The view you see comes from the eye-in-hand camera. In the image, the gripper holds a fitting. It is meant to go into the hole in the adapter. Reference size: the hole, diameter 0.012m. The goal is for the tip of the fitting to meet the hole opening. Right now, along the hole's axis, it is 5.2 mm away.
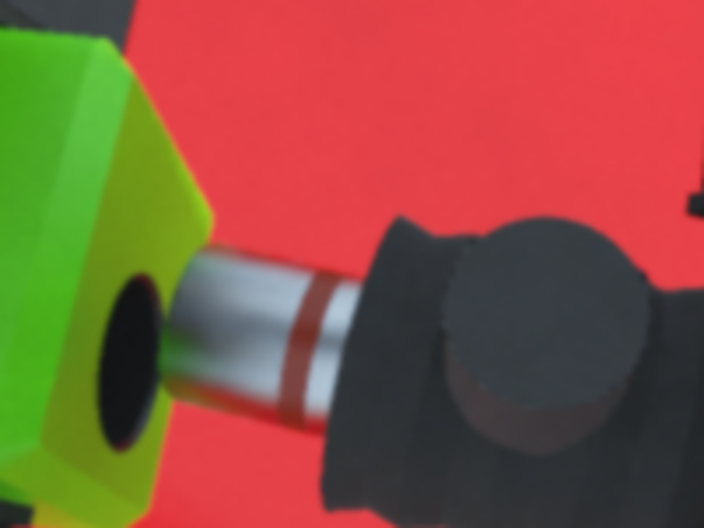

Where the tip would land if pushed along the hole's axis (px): x=116, y=311

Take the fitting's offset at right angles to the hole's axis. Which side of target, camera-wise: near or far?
Near.

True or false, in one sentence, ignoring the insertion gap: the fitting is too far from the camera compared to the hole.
False, it is not too far from the camera.
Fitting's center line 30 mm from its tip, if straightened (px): x=641, y=371
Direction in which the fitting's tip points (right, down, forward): [-0.97, -0.24, 0.08]
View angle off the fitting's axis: 72°

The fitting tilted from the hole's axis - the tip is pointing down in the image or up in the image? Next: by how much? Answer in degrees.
Up, 7°

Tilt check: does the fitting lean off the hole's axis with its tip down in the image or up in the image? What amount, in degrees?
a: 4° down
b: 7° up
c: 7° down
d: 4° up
b
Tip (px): x=192, y=320
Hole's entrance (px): x=133, y=362
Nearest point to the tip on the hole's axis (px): x=205, y=371
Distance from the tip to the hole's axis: 5.5 mm
